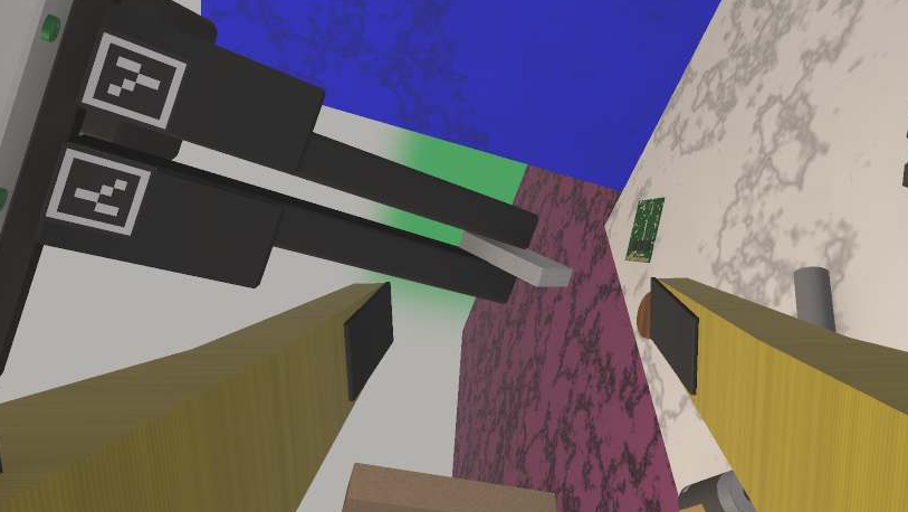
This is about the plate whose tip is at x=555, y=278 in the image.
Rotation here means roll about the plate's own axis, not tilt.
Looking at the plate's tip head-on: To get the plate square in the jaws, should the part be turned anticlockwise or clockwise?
clockwise
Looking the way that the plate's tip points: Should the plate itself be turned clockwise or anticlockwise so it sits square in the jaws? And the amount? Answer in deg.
anticlockwise, 7°
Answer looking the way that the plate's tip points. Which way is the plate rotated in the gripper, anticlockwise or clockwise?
clockwise
